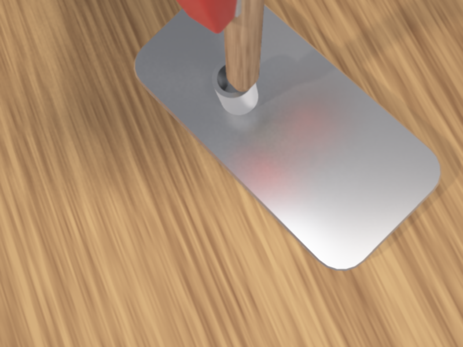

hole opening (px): [232, 77]
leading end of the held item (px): [242, 83]
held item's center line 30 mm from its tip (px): [243, 11]
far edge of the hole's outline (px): [228, 63]
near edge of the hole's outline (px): [237, 92]
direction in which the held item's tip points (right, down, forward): [0.02, 0.32, 0.95]
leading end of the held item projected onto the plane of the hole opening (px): [243, 85]
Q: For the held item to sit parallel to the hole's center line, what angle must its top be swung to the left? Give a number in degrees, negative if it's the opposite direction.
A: +8
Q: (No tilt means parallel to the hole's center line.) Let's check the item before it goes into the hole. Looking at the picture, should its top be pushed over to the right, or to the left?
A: Left
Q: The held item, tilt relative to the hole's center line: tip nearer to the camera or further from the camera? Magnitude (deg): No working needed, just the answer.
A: nearer, 6°
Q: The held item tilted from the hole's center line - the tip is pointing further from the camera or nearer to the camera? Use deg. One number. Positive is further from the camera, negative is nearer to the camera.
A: -6
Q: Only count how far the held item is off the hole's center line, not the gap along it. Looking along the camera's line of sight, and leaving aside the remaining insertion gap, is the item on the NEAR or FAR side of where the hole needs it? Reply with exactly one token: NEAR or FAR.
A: NEAR
